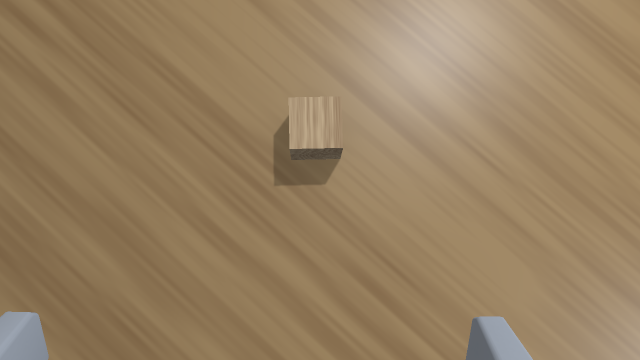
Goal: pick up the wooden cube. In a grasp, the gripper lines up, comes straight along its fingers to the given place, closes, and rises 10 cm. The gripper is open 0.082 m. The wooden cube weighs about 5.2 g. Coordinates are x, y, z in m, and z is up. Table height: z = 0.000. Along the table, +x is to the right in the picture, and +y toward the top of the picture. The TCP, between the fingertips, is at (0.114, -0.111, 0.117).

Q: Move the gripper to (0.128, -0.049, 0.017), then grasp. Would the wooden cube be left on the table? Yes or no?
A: No

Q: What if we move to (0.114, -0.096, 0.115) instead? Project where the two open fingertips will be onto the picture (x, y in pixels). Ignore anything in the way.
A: (55, 257) and (462, 262)

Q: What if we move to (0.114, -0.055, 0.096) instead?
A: (103, 93) and (435, 99)

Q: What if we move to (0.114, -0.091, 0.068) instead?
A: (129, 245) and (418, 249)

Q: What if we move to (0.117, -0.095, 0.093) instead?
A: (109, 256) and (450, 260)
